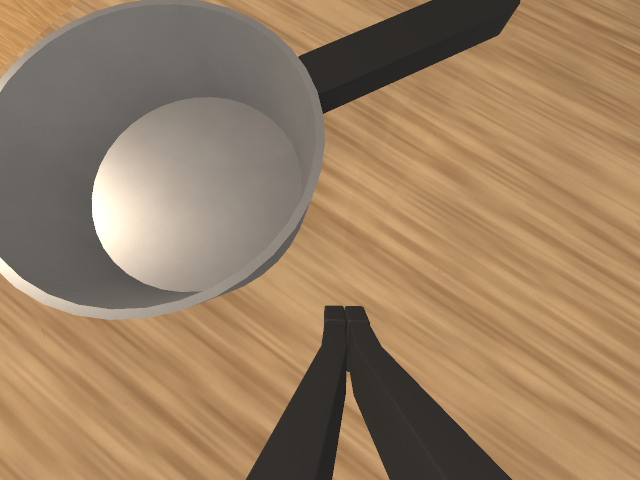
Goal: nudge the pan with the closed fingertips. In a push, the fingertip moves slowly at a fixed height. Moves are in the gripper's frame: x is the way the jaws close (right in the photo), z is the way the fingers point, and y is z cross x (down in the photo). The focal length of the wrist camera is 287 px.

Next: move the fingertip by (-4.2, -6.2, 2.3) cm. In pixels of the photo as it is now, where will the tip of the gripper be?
(253, 175)

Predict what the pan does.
It slides, and turns counterclockwise by about 15° (seen from above).
